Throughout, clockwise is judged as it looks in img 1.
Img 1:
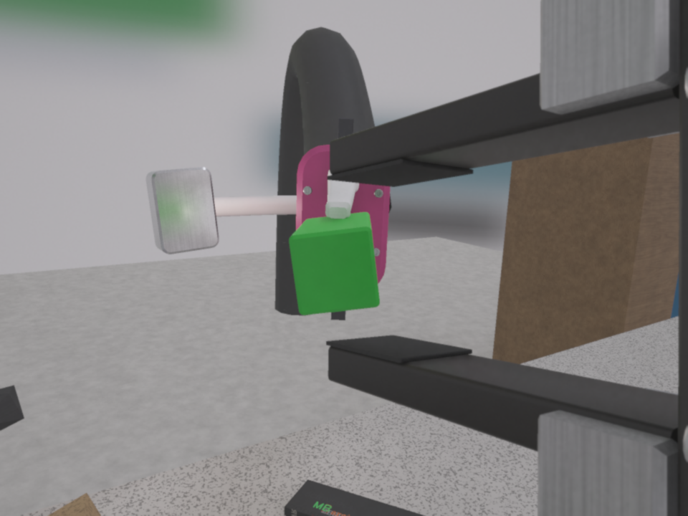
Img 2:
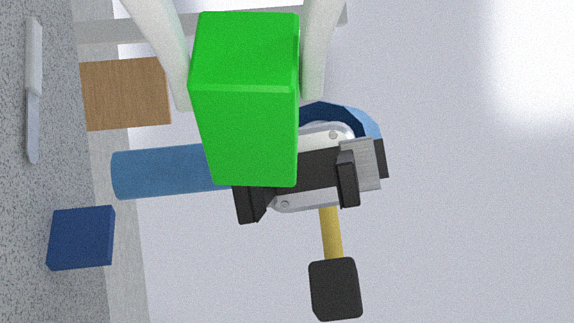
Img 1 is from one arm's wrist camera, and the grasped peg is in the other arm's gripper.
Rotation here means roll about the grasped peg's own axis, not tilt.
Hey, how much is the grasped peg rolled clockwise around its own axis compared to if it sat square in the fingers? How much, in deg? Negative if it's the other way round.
-9.3
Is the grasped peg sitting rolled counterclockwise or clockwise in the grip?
counterclockwise
